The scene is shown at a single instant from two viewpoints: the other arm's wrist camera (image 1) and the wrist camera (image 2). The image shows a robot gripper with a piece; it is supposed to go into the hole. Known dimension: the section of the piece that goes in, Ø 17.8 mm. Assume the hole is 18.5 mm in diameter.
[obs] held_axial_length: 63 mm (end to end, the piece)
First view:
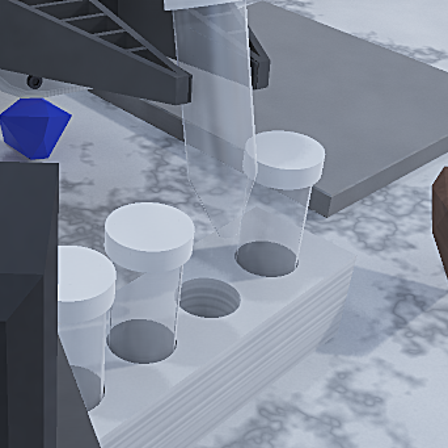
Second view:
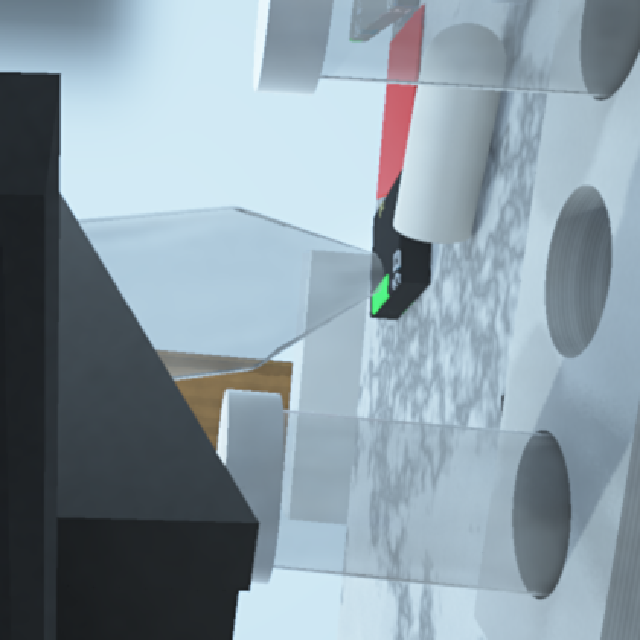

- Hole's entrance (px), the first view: [207, 297]
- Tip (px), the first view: [227, 235]
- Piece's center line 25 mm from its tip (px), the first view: [219, 139]
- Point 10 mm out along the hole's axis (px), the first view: [211, 267]
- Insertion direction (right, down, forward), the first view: [-0.02, 0.75, 0.66]
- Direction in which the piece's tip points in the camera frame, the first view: [0.13, 0.92, 0.37]
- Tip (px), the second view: [373, 272]
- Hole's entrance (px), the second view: [575, 271]
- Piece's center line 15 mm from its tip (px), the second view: [247, 287]
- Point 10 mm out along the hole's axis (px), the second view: [479, 264]
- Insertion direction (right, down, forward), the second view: [0.99, 0.08, -0.08]
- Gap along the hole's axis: 20 mm
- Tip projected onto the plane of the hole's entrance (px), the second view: [564, 287]
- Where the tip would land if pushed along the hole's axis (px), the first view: [219, 298]
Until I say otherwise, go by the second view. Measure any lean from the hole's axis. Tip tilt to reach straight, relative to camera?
19° toward the camera.
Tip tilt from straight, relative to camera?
19° away from the camera.
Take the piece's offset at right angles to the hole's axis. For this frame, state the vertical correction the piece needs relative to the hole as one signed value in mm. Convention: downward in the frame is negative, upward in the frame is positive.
+2 mm
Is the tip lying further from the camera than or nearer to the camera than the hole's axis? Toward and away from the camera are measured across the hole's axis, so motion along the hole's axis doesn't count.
Further
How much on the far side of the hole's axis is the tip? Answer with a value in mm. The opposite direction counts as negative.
3
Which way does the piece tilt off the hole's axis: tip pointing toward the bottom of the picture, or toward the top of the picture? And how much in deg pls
10° up
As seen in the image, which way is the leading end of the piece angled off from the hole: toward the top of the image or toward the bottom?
top
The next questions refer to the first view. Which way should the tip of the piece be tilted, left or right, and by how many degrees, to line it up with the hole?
Left, 12 degrees
